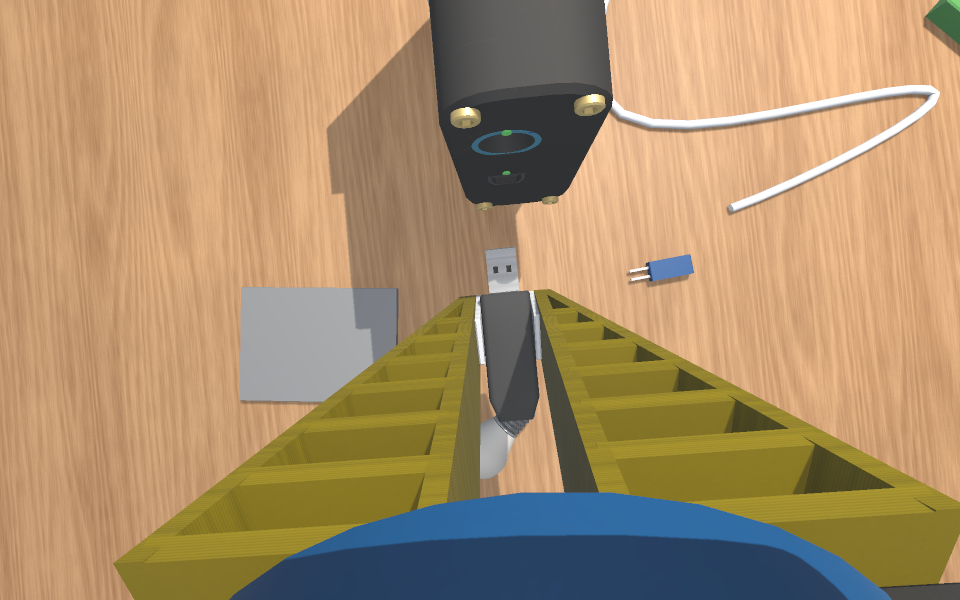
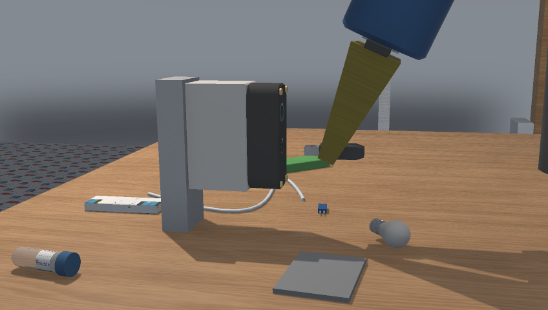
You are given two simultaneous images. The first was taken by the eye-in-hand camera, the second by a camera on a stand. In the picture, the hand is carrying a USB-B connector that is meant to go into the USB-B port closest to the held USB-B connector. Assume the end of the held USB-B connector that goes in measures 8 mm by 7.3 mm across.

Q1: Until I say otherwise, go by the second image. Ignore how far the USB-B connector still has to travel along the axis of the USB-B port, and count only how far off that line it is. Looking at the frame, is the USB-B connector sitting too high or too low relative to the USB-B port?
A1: Too low
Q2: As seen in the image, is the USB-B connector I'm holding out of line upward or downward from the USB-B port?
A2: downward
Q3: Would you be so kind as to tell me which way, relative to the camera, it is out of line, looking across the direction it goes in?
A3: Toward the camera
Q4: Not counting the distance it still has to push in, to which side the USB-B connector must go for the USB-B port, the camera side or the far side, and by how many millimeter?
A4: To the far side, 3.0 mm.
